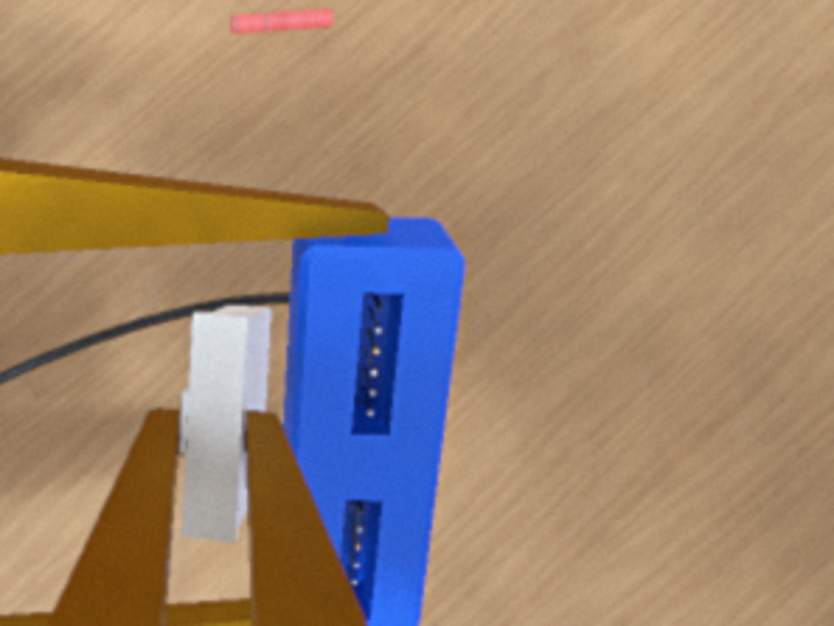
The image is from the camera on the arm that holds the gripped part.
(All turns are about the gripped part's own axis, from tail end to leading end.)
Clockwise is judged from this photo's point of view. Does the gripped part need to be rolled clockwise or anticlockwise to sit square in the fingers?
Anticlockwise
